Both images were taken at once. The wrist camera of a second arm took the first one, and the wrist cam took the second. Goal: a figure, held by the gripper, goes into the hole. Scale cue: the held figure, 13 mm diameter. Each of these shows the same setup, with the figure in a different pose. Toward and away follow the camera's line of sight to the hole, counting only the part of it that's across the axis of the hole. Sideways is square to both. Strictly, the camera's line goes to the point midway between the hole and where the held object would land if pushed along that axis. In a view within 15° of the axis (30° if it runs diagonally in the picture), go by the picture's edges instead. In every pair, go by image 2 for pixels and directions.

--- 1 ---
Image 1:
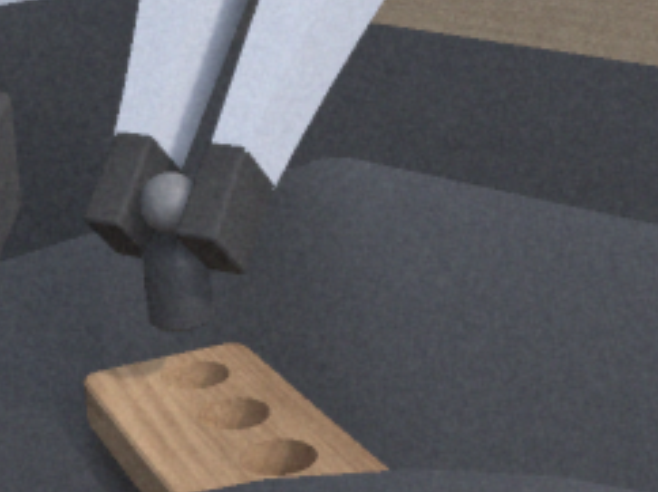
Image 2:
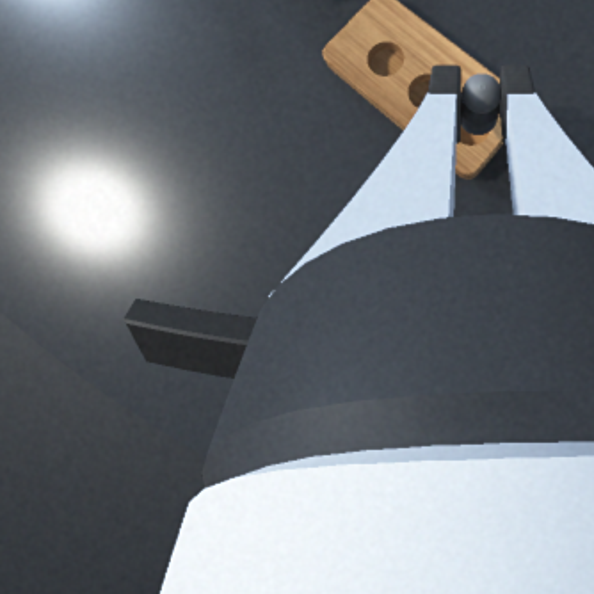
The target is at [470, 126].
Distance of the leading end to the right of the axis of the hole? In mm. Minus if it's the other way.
2.0

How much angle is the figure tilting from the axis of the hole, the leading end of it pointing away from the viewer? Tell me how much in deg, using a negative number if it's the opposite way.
0

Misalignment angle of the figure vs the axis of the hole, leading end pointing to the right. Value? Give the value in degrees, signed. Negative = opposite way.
0

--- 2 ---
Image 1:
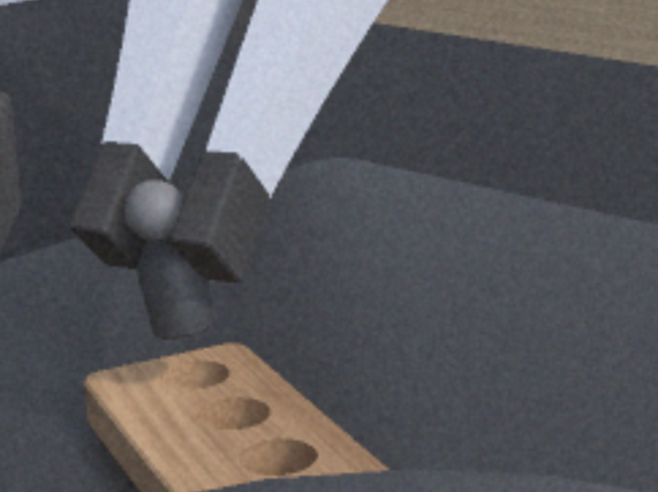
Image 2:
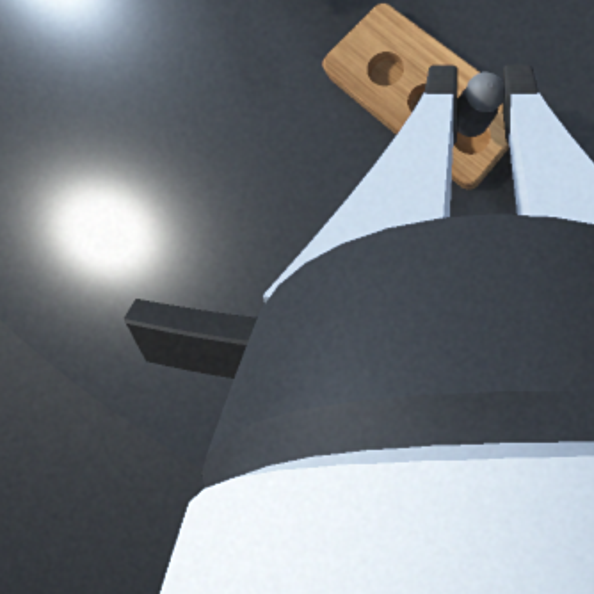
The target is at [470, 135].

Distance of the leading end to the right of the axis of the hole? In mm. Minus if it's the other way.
-0.1

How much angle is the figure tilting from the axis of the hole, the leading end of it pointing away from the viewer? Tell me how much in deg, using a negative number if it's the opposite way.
0

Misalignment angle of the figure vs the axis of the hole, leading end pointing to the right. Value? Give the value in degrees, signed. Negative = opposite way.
-11

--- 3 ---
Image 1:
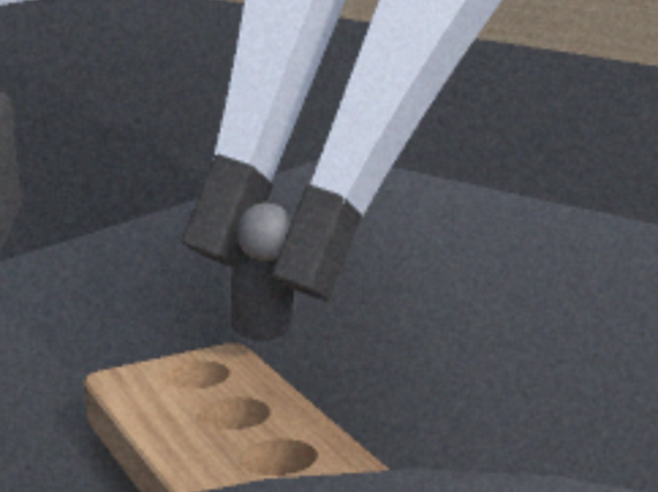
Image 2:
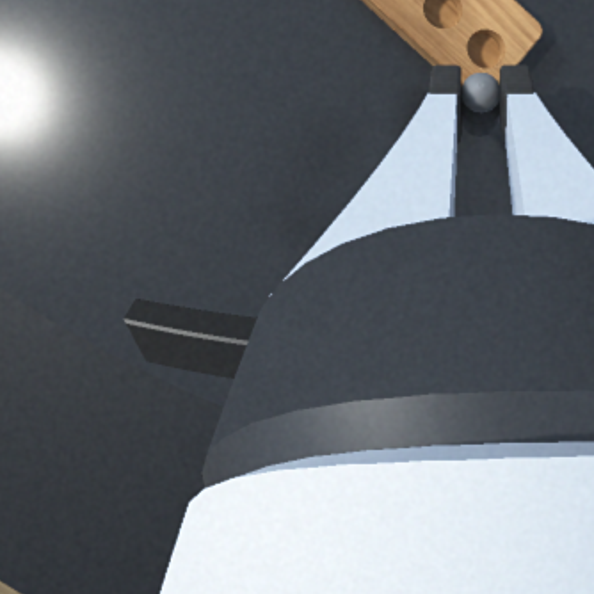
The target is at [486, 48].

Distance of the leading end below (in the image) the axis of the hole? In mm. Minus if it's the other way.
19.7

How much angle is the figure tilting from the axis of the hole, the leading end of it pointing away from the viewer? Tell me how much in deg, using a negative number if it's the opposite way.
6

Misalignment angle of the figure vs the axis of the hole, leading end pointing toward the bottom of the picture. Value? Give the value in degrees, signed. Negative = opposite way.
19
